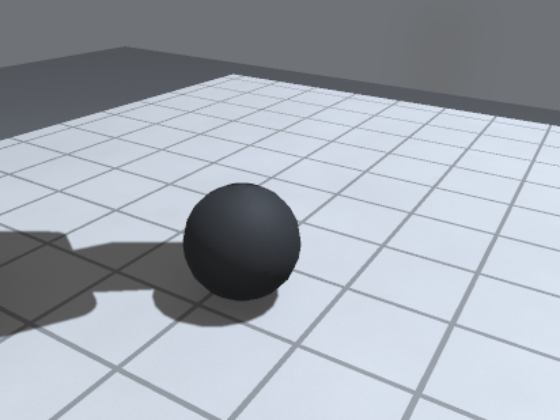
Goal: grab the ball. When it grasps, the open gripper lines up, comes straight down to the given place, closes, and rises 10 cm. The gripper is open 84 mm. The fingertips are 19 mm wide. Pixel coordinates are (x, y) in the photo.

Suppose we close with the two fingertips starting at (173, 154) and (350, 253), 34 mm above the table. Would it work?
No
